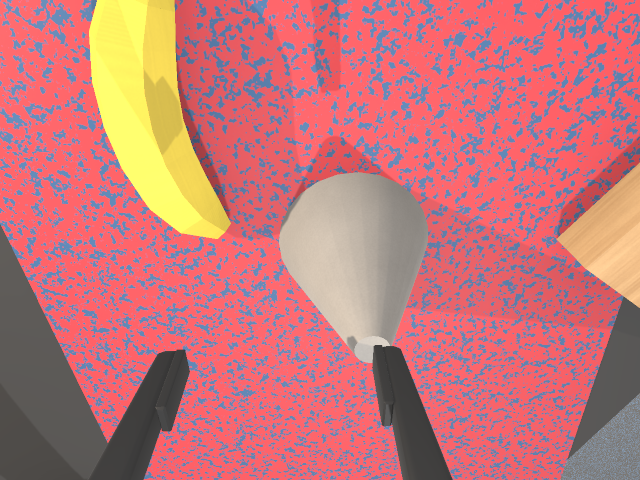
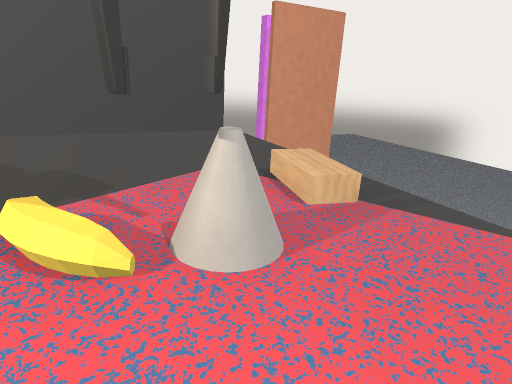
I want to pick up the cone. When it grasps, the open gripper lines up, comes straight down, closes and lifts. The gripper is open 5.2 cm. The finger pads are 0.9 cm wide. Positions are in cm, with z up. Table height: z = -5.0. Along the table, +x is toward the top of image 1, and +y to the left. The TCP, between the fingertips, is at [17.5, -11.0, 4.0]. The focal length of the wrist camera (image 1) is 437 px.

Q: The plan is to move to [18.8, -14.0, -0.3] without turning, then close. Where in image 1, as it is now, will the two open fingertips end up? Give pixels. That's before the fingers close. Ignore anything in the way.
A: [299, 242] and [446, 239]

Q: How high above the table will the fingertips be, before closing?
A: 4.7 cm

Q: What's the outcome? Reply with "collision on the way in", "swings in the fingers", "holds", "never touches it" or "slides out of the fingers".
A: never touches it
